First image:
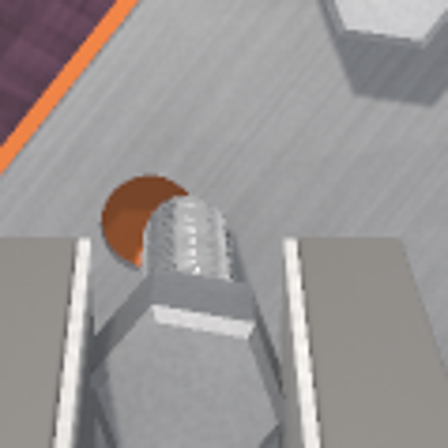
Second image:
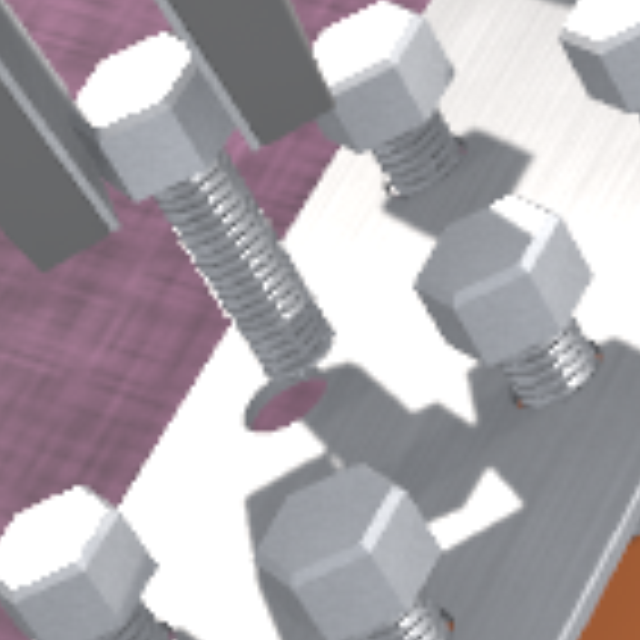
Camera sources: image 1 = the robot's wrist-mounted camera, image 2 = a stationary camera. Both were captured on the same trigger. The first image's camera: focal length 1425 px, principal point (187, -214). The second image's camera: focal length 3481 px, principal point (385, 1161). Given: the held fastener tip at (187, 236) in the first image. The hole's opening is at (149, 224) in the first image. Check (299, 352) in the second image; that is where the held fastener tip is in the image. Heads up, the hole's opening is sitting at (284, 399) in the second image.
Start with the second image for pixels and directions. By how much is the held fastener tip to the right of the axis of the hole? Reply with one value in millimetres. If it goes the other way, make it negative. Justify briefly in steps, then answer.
Leading end at (299, 352), hole at (284, 399)
Gap along the axis ≈ 4.4 mm
Pushed straight in, it lands at (316, 381)
Its miss has a component of 37.4 px to the right
Scale that way ≈ 8.49 px/mm
Offset = 37.4 / 8.49 = 4.4 mm
Final answer: 4.4
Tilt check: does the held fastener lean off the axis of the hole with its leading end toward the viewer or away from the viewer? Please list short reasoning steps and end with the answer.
Leading end at (299, 352)
30 mm back along its center line: (175, 151)
If it were straight, that would be at (171, 150)
The difference has a component of 3.3 px toward the viewer
At about 4.02 px/mm, that's 3.3 / 4.02 = 0.8 mm
Its rear end leans asin(0.8 / 30) = 2° that way, so its leading end points away from the viewer
Final answer: Away
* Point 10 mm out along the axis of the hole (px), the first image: (146, 254)
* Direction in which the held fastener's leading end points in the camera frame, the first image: [0.00, -0.05, 1.00]
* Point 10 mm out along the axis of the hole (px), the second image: (243, 335)
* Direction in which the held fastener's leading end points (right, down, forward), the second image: [0.44, 0.59, 0.68]
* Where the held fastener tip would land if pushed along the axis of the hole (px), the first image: (187, 223)
